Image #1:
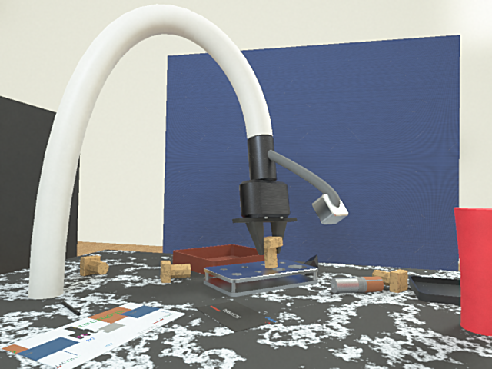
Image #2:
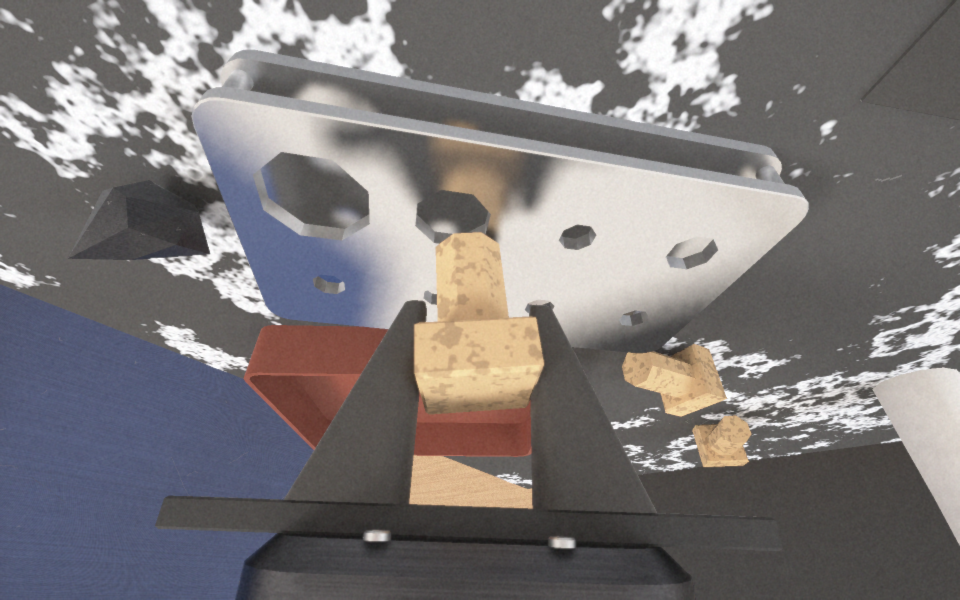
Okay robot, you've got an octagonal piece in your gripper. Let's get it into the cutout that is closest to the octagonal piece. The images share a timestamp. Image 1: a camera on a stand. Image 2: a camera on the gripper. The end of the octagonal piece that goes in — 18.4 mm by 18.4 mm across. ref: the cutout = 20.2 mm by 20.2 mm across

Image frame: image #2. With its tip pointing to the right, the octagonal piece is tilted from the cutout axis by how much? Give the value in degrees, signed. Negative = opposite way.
-4.8
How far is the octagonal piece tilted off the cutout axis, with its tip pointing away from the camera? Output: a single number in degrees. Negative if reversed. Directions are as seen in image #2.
-3.6
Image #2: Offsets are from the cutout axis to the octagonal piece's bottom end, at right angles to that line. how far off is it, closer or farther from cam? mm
farther, 10.8 mm
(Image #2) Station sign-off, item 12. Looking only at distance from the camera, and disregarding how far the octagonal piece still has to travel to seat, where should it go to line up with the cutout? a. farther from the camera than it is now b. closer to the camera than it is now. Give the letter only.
b
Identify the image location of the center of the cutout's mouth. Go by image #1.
(278, 269)
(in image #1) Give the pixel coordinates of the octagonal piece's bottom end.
(271, 266)
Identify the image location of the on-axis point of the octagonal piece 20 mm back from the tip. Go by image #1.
(270, 253)
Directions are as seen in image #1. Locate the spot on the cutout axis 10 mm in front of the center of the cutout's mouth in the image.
(278, 262)
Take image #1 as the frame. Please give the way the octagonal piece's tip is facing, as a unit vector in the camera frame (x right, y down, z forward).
[0.08, 1.00, -0.01]
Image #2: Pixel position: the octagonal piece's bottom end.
(467, 253)
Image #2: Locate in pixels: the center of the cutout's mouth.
(452, 220)
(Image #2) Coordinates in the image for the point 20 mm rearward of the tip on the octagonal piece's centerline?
(472, 311)
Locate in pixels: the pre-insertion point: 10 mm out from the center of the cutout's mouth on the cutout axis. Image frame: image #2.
(450, 246)
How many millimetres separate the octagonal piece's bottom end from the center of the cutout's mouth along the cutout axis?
2.5 mm
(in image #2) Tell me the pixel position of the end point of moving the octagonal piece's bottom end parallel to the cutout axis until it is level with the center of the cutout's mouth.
(467, 247)
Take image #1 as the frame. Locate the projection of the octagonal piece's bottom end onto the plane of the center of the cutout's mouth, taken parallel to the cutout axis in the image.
(271, 268)
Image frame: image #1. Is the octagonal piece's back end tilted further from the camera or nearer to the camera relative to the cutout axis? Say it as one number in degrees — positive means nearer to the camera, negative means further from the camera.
0.9
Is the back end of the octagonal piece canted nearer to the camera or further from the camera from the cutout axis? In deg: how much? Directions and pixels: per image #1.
0.9° nearer
